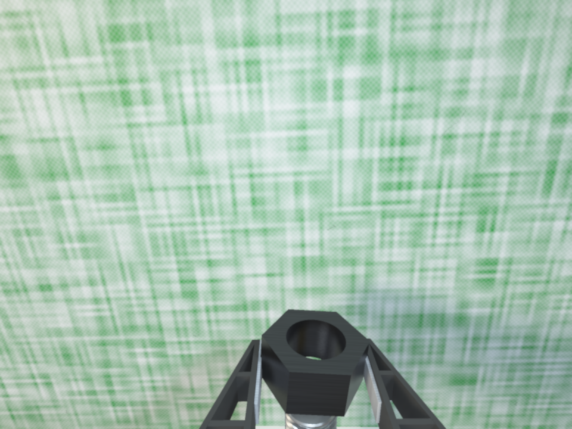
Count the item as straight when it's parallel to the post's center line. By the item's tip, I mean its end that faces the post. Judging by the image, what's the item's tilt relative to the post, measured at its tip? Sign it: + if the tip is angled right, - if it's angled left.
-4°
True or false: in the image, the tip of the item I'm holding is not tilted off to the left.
False
